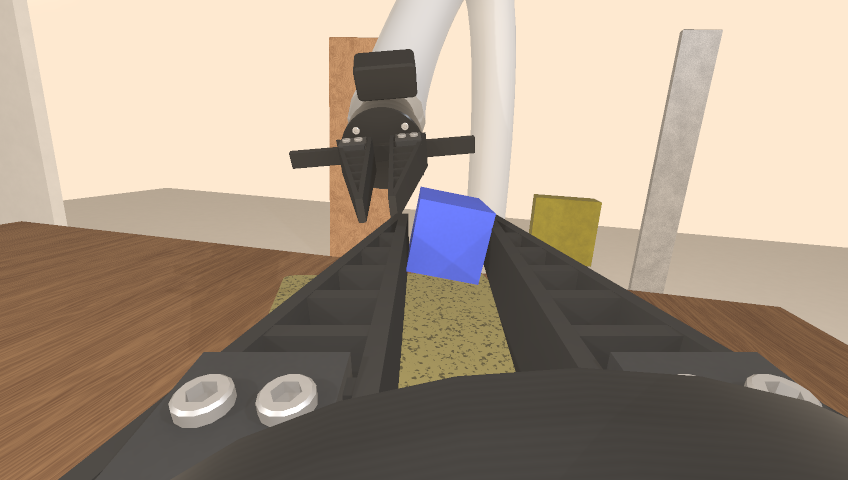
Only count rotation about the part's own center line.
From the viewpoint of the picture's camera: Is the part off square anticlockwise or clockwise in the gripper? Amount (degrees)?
Clockwise, 11 degrees
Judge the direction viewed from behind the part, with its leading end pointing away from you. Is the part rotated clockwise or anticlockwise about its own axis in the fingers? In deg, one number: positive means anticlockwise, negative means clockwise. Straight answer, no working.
-11
